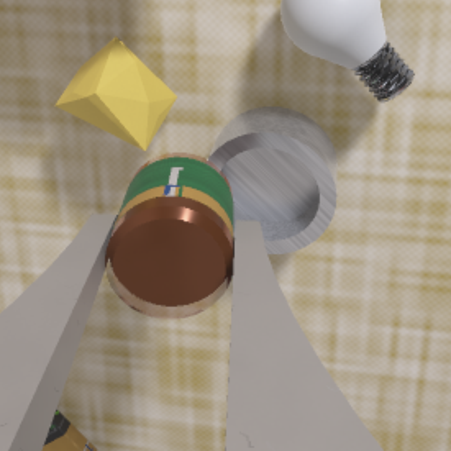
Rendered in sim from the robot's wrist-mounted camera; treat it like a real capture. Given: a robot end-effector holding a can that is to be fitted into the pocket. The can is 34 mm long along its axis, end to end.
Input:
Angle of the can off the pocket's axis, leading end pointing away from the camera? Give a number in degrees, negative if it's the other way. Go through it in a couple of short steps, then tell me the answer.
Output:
If it were straight, the can would be seen about 34° from end-on
It's seen about 27° from end-on
Its back end leans 34 - 27 = 7° towards the camera, so its leading end points away from the camera
Answer: +7
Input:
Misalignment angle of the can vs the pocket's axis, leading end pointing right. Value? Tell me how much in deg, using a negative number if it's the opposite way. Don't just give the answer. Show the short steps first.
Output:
Leading end at (180, 198)
30 mm back along its center line: (170, 258)
If it were straight, that would be at (147, 265)
The difference has a component of 19.5 px right
At about 4.32 px/mm, that's 19.5 / 4.32 = 4.5 mm
Its back end leans asin(4.5 / 30) = 9° that way, so its leading end points left
Answer: -9
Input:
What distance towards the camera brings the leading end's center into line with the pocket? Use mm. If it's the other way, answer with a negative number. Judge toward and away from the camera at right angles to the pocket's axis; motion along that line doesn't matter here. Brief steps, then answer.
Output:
Leading end at (180, 198), pocket at (266, 195)
Gap along the axis ≈ 23.3 mm
Pushed straight in, it lands at (199, 160)
Its miss has a component of 10.5 px towards the camera
Scale that way ≈ 2.79 px/mm
Offset = 10.5 / 2.79 = 3.8 mm
Answer: -3.8
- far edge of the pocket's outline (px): (251, 237)
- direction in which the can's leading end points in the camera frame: [-0.04, -0.27, 0.96]
